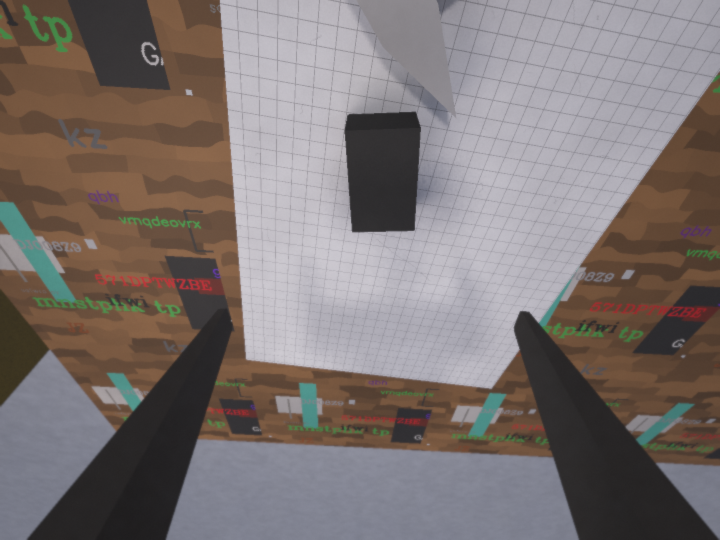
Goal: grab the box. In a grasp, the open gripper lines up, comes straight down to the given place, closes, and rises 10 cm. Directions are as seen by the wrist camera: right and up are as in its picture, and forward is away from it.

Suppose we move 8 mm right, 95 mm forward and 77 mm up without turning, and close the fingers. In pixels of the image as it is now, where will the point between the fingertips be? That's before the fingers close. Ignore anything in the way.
(379, 170)

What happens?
It's held firmly, and lifts cleanly.

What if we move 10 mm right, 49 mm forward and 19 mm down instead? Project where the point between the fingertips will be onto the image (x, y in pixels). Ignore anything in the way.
(388, 343)

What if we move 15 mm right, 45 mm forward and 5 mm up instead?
(399, 293)
